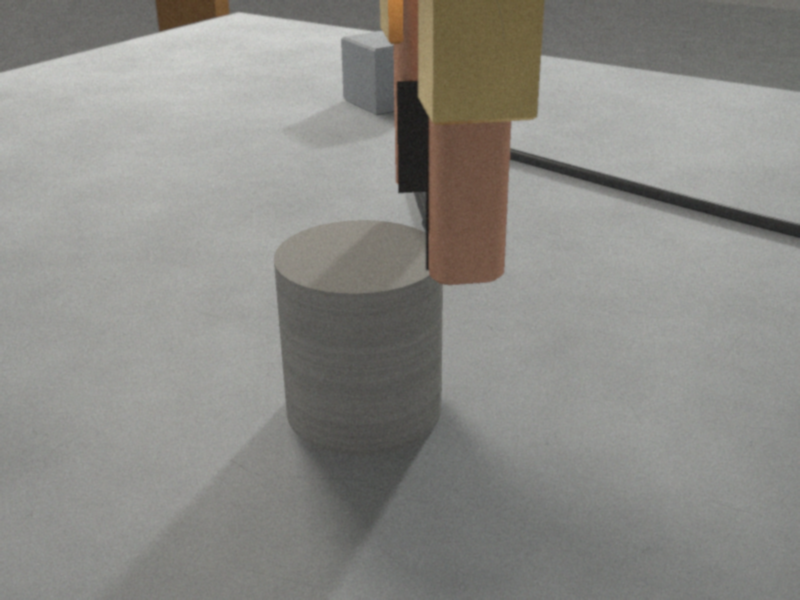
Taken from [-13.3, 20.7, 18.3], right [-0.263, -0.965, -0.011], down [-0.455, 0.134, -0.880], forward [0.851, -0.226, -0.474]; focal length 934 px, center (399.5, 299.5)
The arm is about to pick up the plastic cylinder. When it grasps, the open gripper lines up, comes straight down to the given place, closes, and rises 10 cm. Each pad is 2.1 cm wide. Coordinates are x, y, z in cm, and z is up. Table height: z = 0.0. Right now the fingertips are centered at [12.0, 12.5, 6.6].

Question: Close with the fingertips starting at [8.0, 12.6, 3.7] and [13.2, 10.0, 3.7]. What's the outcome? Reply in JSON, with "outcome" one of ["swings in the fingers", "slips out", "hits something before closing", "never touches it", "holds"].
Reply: {"outcome": "never touches it"}
